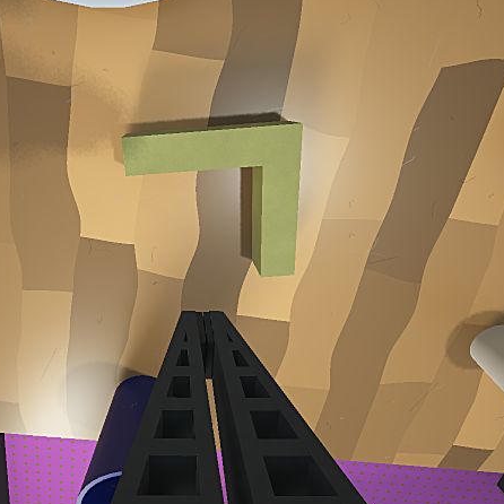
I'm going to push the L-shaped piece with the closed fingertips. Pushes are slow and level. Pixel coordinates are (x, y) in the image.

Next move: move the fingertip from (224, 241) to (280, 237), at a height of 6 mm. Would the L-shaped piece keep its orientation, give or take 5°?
No
